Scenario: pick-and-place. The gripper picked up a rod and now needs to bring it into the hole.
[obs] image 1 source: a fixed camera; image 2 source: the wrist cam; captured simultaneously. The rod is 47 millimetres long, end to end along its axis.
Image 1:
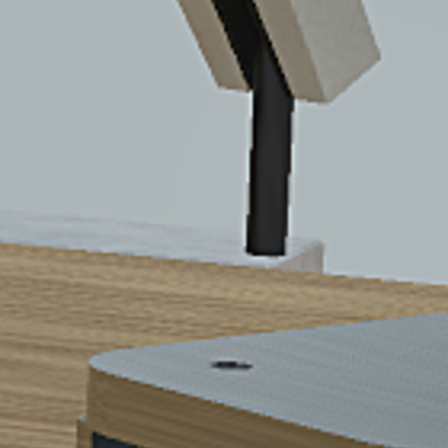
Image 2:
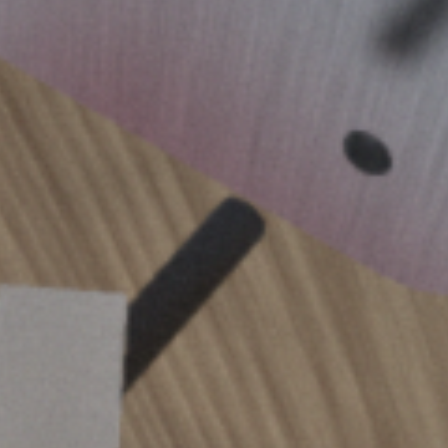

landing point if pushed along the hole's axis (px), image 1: (259, 362)
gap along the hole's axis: 1.41 cm
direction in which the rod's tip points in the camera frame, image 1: [-0.05, 0.99, 0.12]
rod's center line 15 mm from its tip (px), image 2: (150, 322)
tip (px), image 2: (242, 218)
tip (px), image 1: (265, 253)
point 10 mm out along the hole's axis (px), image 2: (312, 217)
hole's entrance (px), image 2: (367, 153)
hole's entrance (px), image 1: (230, 365)
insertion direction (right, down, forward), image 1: [-0.06, 0.99, 0.13]
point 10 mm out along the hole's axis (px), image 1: (235, 288)
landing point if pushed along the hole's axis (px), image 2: (321, 129)
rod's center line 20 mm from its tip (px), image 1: (273, 98)

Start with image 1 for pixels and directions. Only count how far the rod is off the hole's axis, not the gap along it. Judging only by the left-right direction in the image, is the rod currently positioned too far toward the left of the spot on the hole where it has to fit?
No

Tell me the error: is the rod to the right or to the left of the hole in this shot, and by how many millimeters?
To the right, 3.7 millimeters
